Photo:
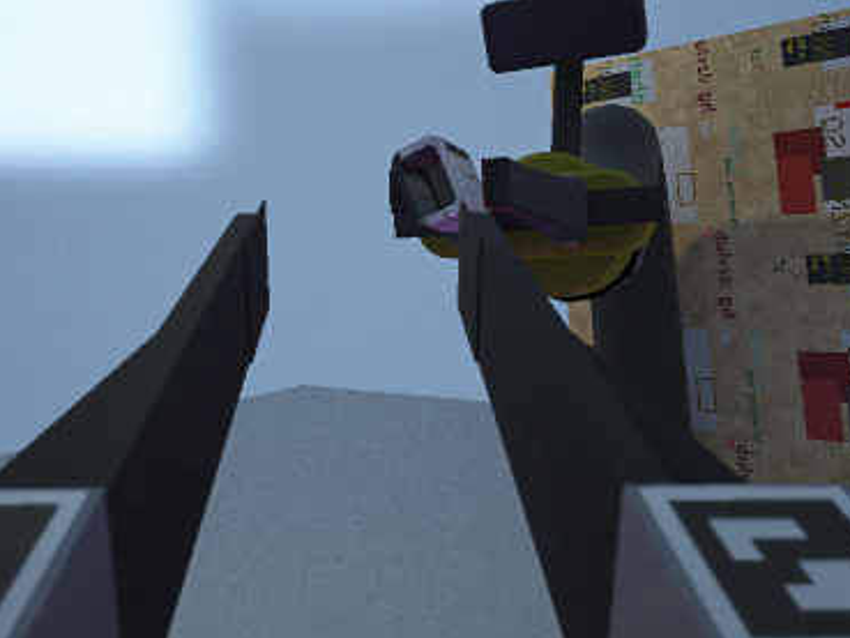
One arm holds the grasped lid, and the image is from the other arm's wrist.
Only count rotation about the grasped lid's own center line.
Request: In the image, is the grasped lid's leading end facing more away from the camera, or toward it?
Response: Toward

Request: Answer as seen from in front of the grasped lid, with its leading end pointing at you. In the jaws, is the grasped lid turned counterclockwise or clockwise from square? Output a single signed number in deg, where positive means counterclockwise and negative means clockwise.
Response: +21

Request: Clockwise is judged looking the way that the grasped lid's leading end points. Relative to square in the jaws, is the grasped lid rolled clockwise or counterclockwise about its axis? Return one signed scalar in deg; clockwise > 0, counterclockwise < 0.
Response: +21

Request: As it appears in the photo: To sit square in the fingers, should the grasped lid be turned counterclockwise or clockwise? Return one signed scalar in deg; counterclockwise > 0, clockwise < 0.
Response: -21
